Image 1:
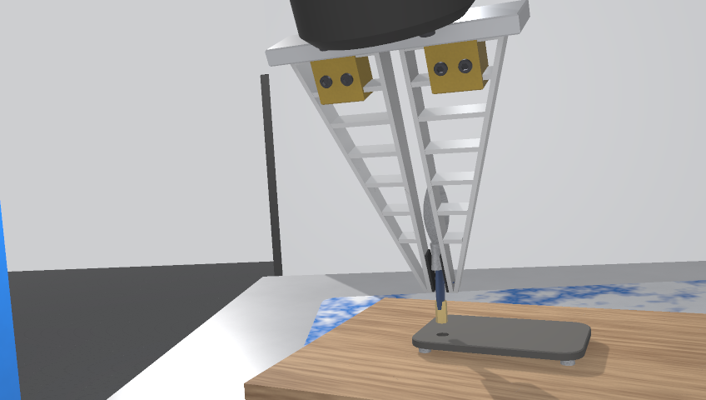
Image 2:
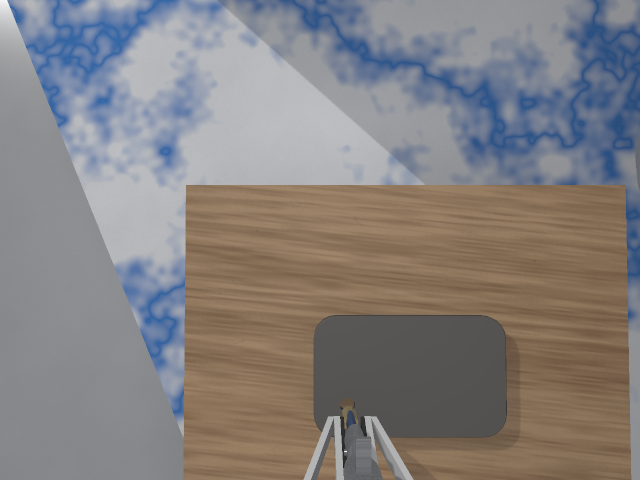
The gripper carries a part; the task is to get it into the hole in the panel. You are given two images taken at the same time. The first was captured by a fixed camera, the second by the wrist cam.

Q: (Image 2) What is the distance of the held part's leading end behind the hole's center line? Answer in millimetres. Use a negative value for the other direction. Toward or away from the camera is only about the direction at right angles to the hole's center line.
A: 0
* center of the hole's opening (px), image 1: (442, 334)
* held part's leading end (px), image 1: (441, 322)
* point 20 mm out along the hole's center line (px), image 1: (440, 284)
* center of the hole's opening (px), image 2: (347, 405)
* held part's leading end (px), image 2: (348, 412)
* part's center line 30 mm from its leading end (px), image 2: (357, 460)
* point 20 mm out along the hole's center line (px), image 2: (352, 432)
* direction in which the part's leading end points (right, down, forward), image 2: [0.00, 0.03, 1.00]
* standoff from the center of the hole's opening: 5 mm
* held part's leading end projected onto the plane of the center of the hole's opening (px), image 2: (347, 406)
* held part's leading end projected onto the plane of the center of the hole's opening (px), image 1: (442, 334)
